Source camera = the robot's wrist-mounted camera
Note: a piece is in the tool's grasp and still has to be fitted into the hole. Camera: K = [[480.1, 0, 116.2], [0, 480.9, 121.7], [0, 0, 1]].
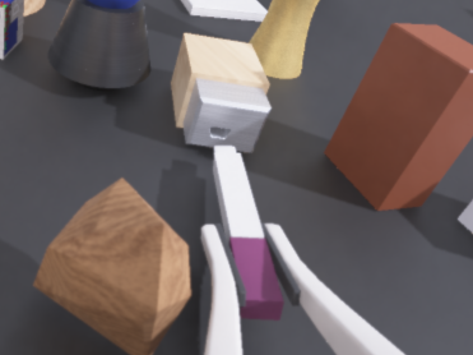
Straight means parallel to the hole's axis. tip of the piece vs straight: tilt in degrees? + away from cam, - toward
+6°
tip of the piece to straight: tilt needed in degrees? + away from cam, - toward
-6°
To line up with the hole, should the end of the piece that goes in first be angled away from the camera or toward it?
toward
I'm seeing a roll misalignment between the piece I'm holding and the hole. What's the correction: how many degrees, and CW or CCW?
10° CW
